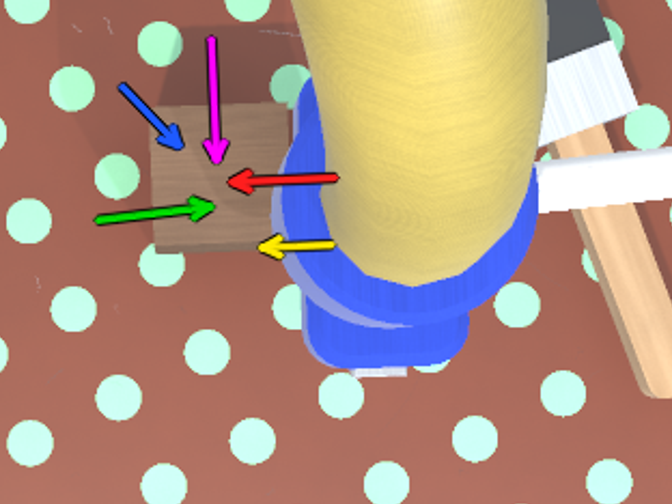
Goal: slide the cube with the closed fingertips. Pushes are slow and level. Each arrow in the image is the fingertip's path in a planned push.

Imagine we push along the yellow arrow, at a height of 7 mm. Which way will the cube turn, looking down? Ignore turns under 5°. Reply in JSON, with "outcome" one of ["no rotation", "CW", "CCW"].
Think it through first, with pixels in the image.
The push goes from [331, 244] to [262, 247].
In the image, it goes mostly left.
The center of mass is at [218, 181]. Projected to the push's height, it's at [217, 186].
The push's line passes below the center of mass.
Pushing left, below the center of mass, turns it clockwise.
Answer: {"outcome": "CW"}
